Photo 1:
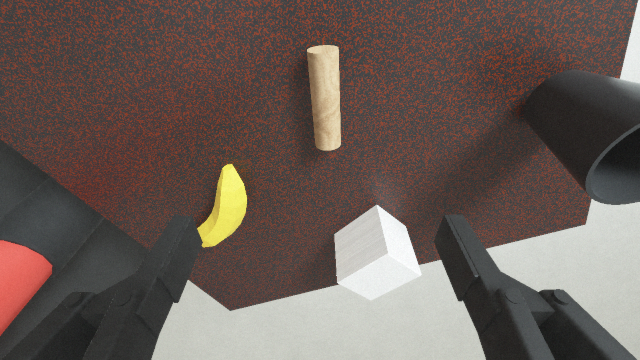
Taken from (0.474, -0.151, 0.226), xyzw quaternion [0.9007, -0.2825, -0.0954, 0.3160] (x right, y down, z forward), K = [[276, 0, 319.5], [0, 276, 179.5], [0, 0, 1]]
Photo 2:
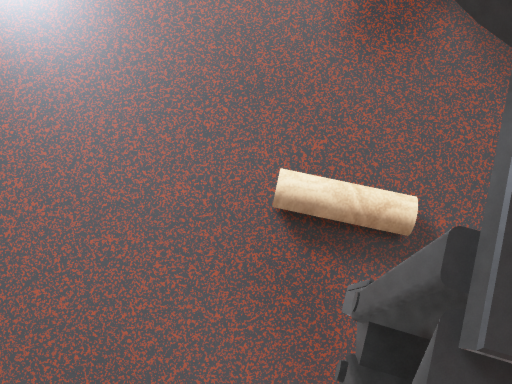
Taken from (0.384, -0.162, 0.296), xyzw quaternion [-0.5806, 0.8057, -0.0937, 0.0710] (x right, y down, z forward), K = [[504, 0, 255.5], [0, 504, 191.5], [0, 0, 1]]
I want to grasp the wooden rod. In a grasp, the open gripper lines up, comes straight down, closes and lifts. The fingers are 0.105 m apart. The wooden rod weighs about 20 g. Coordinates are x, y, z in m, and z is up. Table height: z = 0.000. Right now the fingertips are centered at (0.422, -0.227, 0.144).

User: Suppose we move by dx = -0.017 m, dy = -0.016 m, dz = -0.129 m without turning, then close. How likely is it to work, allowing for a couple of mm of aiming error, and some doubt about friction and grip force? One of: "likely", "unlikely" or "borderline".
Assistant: borderline

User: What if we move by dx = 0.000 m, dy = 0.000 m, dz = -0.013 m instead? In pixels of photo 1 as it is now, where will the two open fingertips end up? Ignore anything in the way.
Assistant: (207, 208) and (428, 207)

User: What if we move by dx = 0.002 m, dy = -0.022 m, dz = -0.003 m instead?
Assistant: (237, 248) and (454, 247)
